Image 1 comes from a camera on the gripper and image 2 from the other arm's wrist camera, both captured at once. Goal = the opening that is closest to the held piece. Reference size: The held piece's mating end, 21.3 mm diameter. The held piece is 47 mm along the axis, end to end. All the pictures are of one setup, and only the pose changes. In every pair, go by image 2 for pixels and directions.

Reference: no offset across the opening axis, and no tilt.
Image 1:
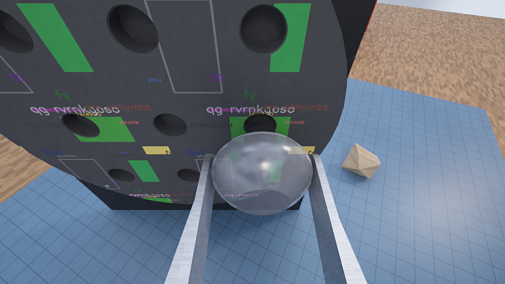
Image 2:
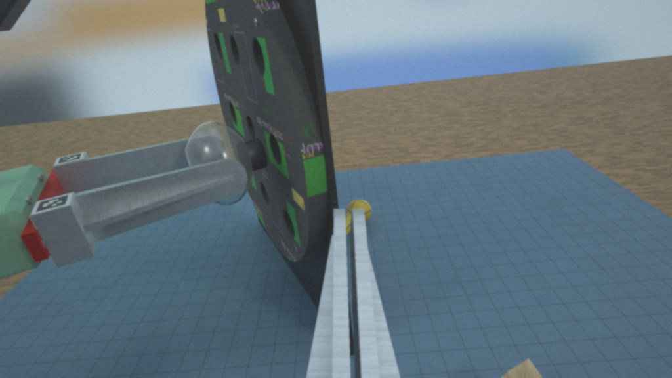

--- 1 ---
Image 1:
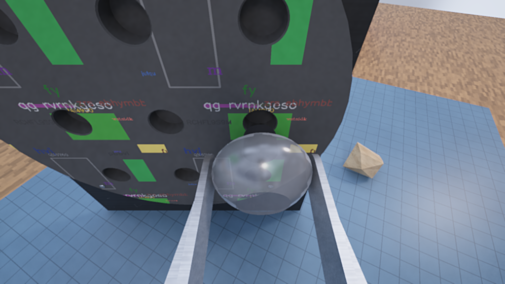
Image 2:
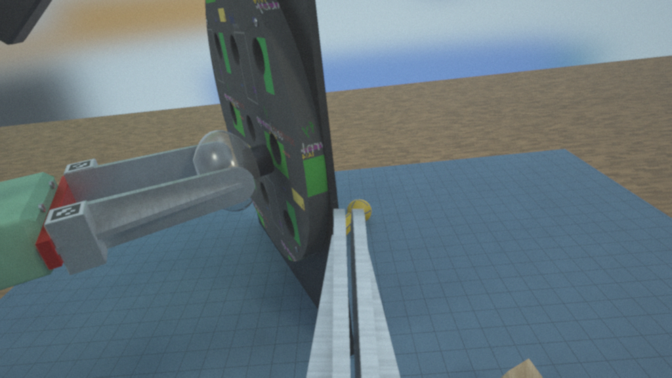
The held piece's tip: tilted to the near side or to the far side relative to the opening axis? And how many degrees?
Near side, 0.1°

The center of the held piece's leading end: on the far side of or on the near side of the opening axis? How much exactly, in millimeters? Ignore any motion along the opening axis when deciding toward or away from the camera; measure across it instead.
Far side, 2.0 mm

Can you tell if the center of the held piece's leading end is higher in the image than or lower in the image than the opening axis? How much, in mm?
Lower, 4.7 mm

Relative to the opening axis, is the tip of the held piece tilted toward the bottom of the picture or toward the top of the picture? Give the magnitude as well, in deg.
Up, 2.8°
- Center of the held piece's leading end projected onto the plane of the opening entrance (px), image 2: (276, 155)
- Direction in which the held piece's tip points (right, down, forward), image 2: [0.87, -0.33, 0.35]

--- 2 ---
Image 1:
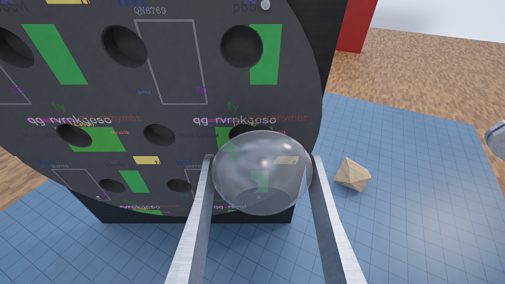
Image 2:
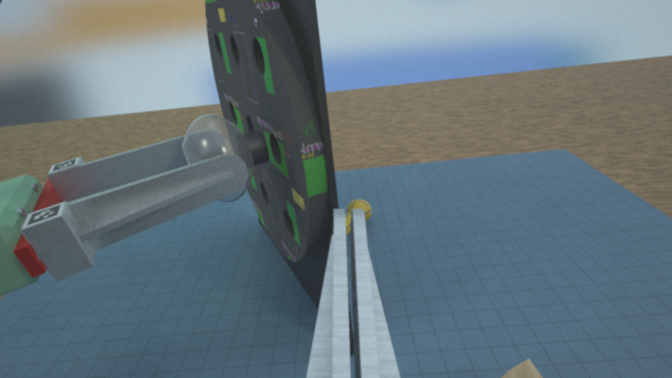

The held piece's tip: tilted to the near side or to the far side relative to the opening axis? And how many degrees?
Near side, 0.7°

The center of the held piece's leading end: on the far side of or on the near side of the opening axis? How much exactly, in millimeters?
Near side, 13.1 mm

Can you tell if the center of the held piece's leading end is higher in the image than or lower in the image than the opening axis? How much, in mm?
Higher, 4.2 mm

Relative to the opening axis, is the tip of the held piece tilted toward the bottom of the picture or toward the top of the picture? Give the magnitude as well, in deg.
Up, 2.1°
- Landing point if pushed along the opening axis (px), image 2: (278, 141)
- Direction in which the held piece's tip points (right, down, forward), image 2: [0.88, -0.32, 0.35]

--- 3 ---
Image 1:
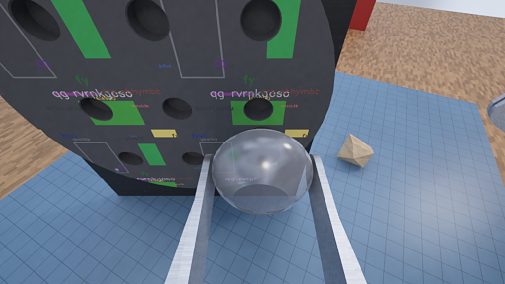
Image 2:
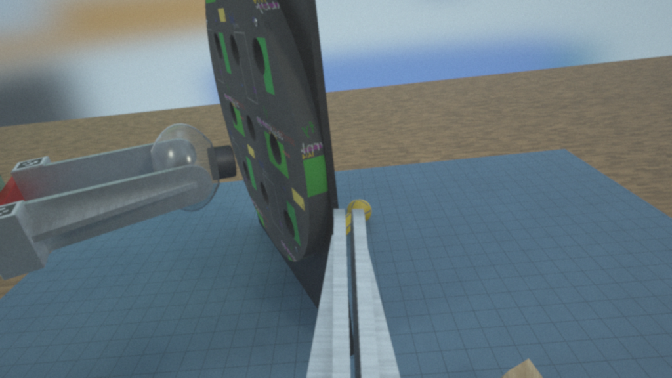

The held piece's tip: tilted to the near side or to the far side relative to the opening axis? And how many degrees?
Near side, 1.4°

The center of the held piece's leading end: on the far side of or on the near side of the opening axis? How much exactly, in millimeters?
Near side, 2.5 mm

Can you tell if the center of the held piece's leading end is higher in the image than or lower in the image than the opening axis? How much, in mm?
Lower, 0.2 mm

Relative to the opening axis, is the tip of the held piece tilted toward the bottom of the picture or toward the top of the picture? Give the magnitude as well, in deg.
Down, 6.0°
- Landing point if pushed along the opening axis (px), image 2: (276, 149)
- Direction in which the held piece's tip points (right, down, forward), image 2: [0.92, -0.18, 0.35]

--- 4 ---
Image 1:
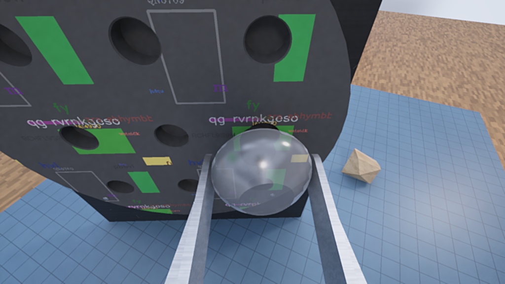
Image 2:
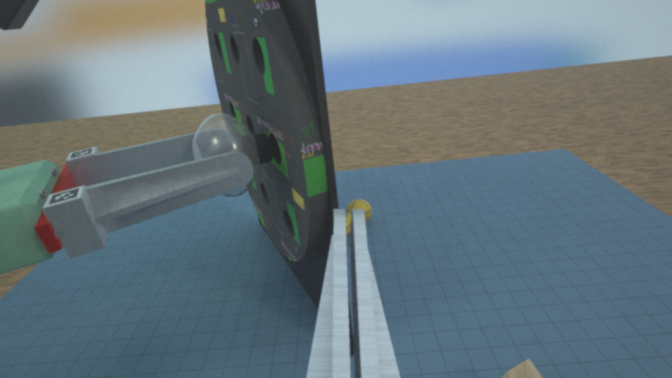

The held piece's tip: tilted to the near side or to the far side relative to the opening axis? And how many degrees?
Far side, 5.7°

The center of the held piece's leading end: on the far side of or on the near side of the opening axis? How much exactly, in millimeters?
Far side, 4.4 mm

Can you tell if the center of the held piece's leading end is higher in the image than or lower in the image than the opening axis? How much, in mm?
Higher, 2.7 mm

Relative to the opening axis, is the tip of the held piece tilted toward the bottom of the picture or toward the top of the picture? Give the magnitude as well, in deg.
Down, 2.5°
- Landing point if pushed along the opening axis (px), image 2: (272, 145)
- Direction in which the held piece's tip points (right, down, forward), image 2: [0.85, -0.25, 0.46]

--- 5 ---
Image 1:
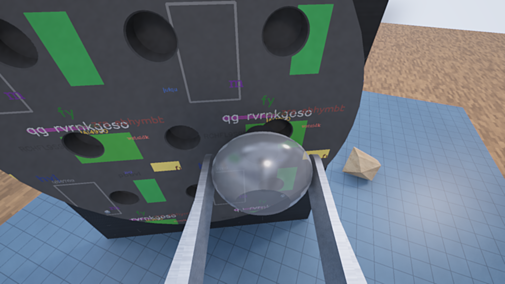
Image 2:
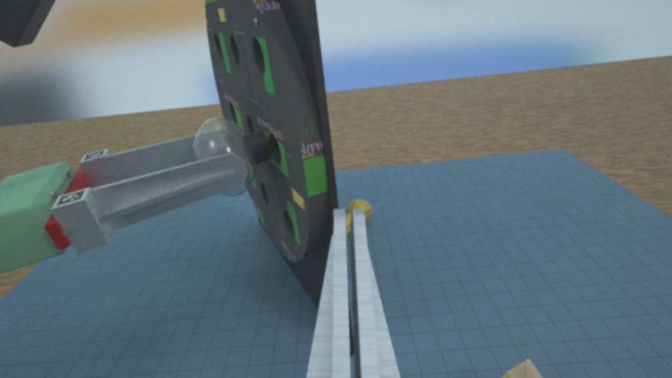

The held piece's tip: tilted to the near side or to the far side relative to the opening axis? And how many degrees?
Near side, 6.9°

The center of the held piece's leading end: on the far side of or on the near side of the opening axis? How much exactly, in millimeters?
Far side, 10.4 mm

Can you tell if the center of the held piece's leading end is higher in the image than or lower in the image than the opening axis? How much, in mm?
Higher, 4.0 mm

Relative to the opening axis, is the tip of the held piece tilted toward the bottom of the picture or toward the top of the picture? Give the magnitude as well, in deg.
Up, 1.8°
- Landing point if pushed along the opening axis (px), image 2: (270, 144)
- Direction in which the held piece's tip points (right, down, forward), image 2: [0.92, -0.31, 0.24]
